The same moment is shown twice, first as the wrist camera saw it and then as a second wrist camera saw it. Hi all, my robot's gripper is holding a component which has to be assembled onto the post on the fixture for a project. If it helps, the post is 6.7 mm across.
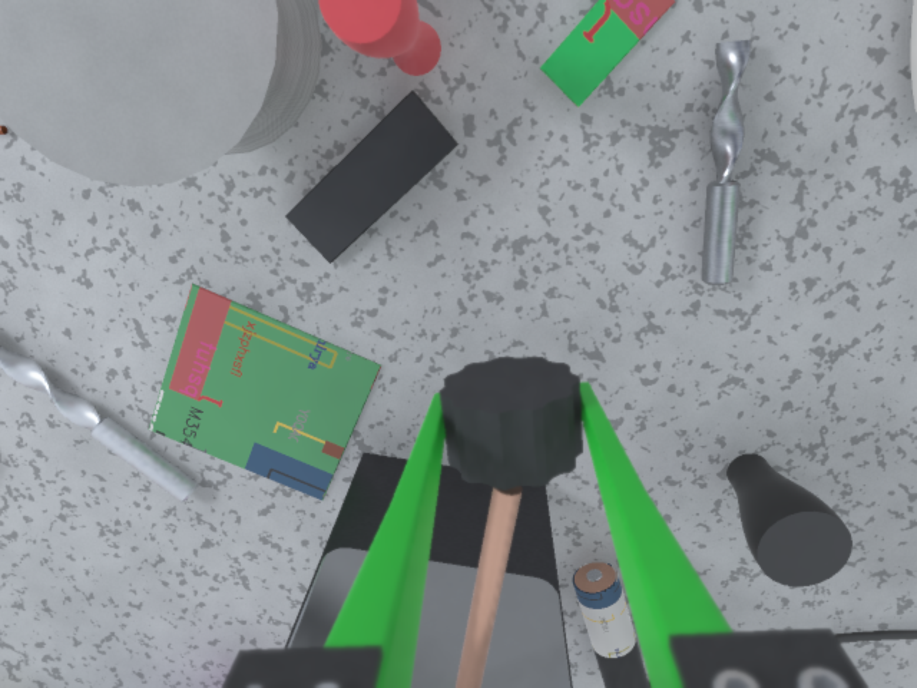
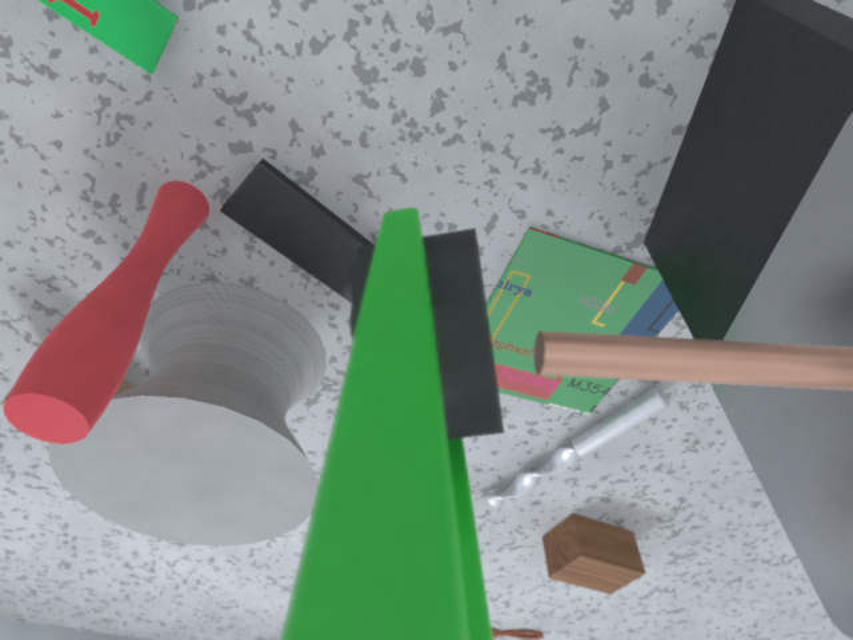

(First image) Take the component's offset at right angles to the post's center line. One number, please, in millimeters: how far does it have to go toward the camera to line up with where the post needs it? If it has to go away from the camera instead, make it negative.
+4 mm
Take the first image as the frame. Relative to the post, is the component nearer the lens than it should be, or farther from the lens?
Farther
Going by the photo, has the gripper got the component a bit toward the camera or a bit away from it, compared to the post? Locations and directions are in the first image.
A bit away from the camera, 4 mm.
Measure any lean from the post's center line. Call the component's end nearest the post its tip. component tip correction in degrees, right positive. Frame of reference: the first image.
-14
